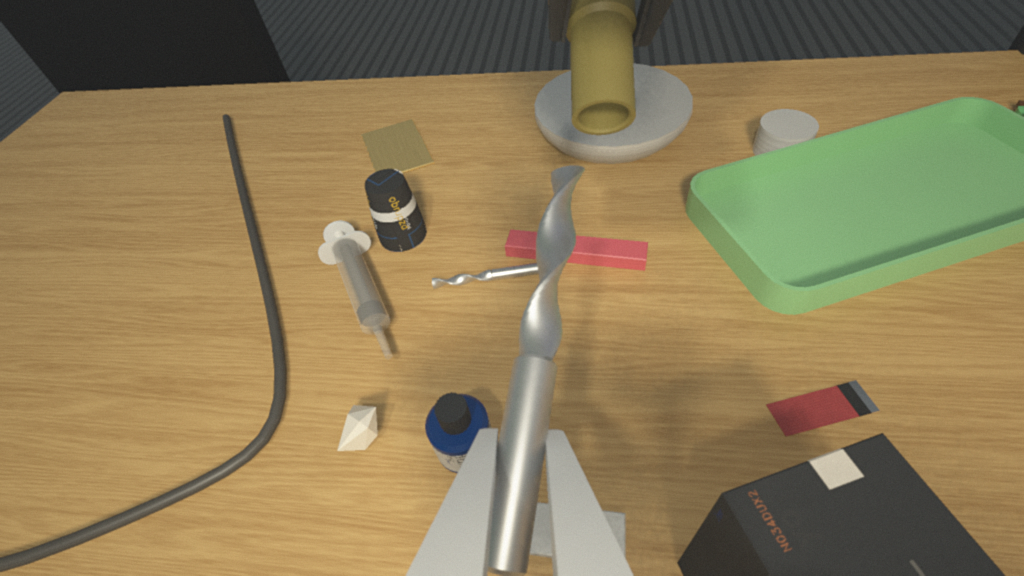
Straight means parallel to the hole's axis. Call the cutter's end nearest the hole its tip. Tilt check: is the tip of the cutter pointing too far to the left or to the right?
right
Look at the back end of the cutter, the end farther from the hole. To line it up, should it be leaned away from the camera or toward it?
Away
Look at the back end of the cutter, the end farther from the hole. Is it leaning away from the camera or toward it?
Toward it
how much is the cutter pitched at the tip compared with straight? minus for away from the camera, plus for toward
-12°
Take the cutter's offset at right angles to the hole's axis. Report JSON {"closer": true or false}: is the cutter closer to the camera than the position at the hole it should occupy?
{"closer": false}
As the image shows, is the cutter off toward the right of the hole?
No
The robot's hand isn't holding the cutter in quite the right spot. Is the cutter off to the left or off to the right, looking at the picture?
It's off to the left.
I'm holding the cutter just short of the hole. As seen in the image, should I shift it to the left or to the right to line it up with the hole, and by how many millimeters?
To the right, 12 mm
